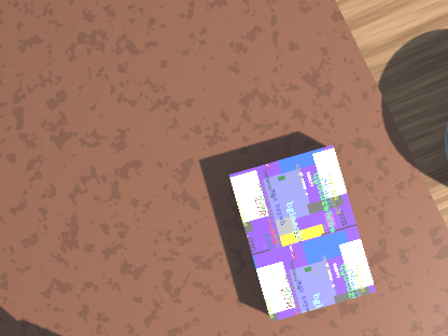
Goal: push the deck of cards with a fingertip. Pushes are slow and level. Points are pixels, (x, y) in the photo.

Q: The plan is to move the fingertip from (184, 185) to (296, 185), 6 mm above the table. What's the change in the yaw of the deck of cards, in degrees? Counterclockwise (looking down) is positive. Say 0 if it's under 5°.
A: -42
